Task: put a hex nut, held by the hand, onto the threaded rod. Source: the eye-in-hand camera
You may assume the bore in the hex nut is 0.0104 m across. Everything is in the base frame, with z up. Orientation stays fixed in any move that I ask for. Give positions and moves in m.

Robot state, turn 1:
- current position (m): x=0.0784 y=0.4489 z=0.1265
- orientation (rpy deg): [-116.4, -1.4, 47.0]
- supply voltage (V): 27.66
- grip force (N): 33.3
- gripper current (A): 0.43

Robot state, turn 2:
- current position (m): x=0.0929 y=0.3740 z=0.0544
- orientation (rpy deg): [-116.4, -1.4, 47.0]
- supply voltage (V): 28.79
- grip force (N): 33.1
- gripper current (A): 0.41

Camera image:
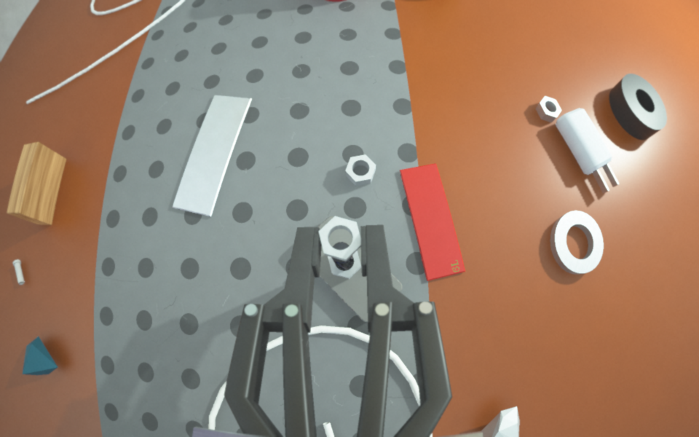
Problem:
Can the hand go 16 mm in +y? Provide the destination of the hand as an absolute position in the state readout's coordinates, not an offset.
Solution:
x=0.0929 y=0.3900 z=0.0544
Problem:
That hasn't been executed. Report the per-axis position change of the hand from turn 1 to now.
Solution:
x=0.0145 y=-0.0749 z=-0.0721
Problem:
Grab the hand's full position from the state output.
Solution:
x=0.0929 y=0.3740 z=0.0544
